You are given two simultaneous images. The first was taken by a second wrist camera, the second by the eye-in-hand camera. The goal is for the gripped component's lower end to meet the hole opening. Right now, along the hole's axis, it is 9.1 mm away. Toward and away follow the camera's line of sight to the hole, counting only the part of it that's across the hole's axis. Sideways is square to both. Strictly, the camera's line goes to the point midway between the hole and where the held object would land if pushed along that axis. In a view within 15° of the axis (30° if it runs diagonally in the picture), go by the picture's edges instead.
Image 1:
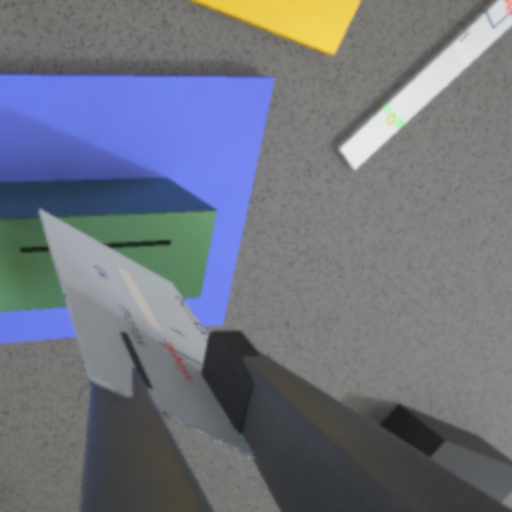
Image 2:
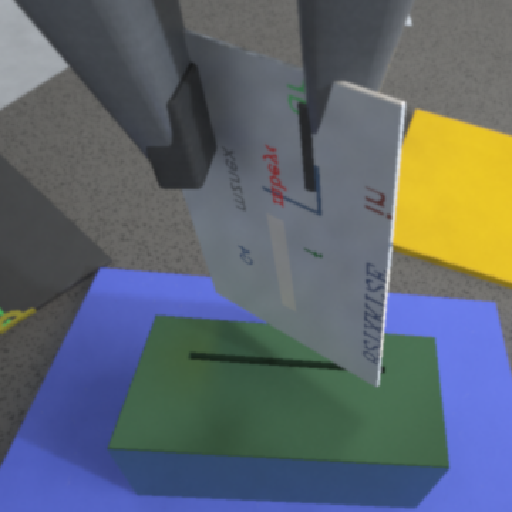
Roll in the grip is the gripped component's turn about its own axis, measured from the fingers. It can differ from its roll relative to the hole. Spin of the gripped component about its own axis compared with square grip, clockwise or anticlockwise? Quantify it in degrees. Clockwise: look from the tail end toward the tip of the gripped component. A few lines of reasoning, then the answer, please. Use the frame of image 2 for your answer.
Across its tip, its midline runs from [220, 294] to [373, 383]
Square in the fingers, that would run from [197, 334] to [385, 337]
So it's rolled about 30° clockwise
Final answer: clockwise, 30°
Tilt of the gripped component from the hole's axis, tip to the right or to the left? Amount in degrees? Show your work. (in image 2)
Tip at [291, 335]
50 mm back along its center line: [271, 211]
If it were straight, that would be at [301, 214]
The difference has a component of 30.1 px to the left
At about 4.98 px/mm, that's 30.1 / 4.98 = 6.0 mm
Its tail end leans asin(6.0 / 50) = 7° that way, so its tip points to the right
Final answer: right, 7°
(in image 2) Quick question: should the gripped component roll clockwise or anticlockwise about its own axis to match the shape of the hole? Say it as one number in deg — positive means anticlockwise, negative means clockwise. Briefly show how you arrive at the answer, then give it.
Across its tip, its midline runs from [220, 294] to [373, 383]
Matched to the hole, that would run from [197, 334] to [385, 337]
So it's rolled about 30° clockwise
Final answer: 30
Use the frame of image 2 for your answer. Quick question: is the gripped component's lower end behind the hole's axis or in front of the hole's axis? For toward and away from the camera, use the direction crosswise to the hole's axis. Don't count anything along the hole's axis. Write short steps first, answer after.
Image 2: tip at [291, 335], hole at [288, 362]
Image 1: tip at [107, 248], hole at [97, 246]
Let g be the gap along the axis, d the offset away from image 2's camera, and s the offset to the right in image 2
s ≈ 0.2 mm
In image 2 it looks 6.8 mm out along the axis: 0.42 g + 0.91 d = 6.8
In image 1 it looks 2.5 mm out along the axis: 0.51 g - 0.69 d + 0.52 s = 2.5
Solving: g = 9.1 mm, d = 3.3 mm
Final answer: behind
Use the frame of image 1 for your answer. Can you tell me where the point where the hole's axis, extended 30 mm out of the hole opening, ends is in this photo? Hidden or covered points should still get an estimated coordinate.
[130, 286]
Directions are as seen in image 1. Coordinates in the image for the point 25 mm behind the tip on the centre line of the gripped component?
[126, 283]
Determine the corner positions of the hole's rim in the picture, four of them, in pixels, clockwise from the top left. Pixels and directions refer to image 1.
[20, 247], [170, 239], [170, 245], [20, 253]
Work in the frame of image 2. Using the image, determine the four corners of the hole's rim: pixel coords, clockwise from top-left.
[190, 351], [384, 366], [384, 373], [188, 359]
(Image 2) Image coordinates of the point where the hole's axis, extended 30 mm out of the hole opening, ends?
[293, 305]
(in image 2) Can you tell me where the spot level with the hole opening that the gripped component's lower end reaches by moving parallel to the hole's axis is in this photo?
[290, 351]
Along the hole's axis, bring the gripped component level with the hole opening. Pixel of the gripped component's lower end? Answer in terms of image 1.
[98, 237]
